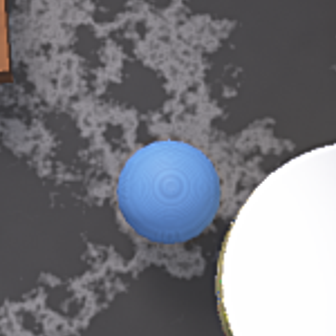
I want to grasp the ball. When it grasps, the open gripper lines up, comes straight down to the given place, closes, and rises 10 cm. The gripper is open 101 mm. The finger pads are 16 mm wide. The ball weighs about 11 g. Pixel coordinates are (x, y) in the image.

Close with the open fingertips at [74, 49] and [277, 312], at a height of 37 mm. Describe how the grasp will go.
The fingers miss it, and close on air.
